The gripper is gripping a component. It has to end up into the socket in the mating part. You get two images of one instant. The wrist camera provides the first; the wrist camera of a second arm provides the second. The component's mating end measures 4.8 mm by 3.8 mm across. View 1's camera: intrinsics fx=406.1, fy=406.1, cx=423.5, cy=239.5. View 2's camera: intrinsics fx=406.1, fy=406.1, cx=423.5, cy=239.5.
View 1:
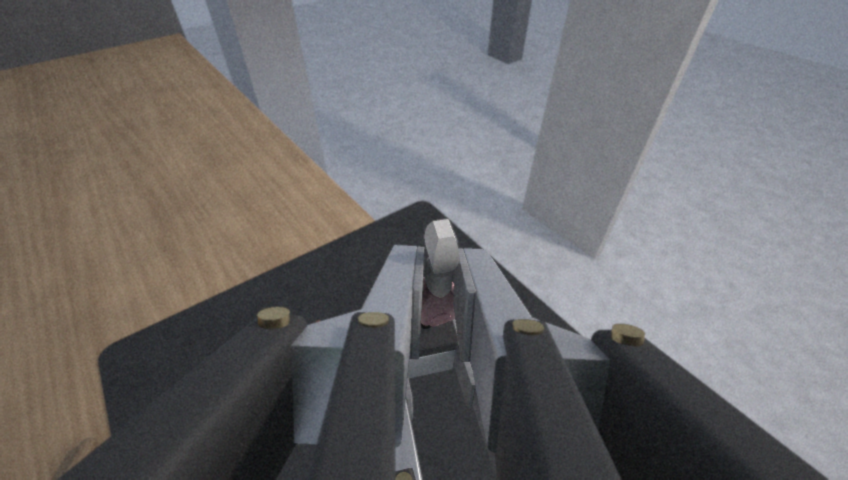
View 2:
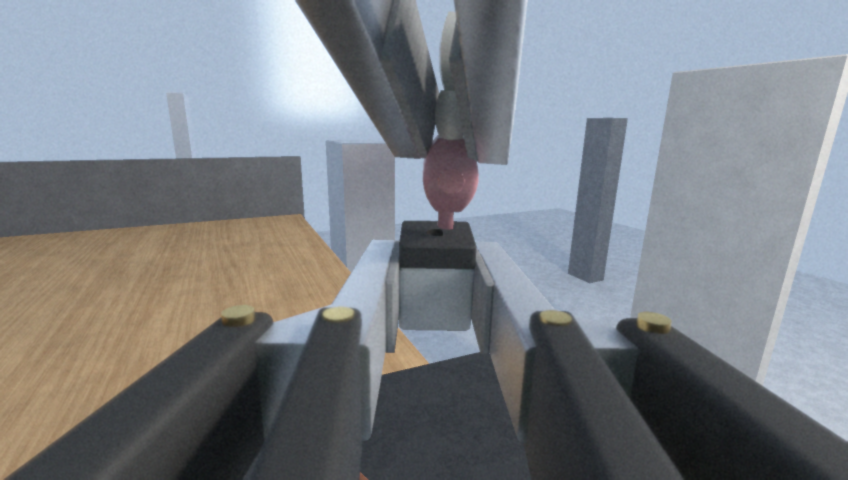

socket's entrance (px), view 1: (425, 322)
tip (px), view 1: (433, 320)
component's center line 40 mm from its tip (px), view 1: (441, 246)
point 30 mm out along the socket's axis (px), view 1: (429, 272)
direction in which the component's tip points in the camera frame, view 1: [-0.03, 0.63, 0.78]
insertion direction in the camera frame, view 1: [-0.03, 0.63, 0.78]
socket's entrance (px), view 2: (436, 232)
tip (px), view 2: (447, 226)
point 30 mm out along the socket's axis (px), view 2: (441, 110)
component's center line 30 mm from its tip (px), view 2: (452, 100)
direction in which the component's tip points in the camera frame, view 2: [-0.02, 0.93, 0.38]
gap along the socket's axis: 2.1 mm
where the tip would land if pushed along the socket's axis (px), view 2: (446, 233)
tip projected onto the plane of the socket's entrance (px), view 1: (433, 323)
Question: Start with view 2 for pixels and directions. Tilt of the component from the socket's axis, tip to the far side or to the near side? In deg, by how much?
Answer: 0 degrees
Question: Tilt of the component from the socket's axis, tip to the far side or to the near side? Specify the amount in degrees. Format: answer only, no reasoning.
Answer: 0 degrees
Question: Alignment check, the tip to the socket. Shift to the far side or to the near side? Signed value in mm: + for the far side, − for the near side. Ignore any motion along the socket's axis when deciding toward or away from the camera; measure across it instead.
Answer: 0.8
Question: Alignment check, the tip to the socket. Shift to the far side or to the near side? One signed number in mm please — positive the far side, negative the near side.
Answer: 0.8
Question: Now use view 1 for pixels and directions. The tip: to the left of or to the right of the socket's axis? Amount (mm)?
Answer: right, 2.7 mm
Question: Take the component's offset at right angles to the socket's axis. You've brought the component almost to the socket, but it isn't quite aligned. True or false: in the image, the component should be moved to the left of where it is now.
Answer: True
